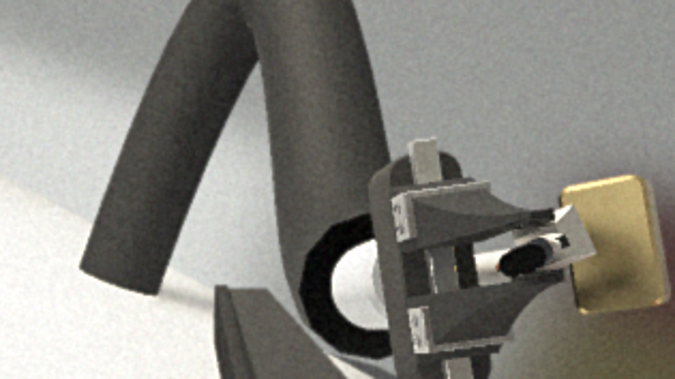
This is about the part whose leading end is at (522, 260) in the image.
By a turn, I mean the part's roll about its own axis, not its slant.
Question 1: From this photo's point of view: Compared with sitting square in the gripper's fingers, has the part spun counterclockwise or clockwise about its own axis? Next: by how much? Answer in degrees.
Counterclockwise, 14°

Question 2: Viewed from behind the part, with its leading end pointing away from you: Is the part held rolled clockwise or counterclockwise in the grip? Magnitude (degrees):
Clockwise, 14°
